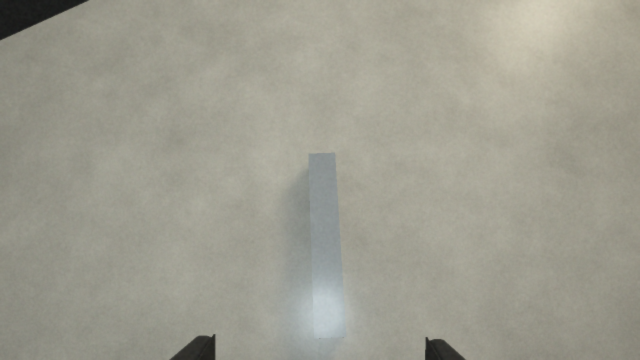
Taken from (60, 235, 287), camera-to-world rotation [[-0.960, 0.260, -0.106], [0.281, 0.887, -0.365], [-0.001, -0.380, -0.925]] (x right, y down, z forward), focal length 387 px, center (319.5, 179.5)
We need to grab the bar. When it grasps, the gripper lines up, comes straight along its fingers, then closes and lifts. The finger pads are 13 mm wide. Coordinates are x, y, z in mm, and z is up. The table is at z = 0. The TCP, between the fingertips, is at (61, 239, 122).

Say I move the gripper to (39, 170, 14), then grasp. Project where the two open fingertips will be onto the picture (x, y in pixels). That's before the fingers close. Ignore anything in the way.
(265, 236) and (379, 237)

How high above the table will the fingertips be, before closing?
14 mm

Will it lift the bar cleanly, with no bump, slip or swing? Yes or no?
Yes

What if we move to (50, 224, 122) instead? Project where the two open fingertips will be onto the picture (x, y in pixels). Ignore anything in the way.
(235, 302) and (435, 305)

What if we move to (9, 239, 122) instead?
(343, 310) and (545, 313)

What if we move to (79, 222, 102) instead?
(181, 319) and (362, 322)
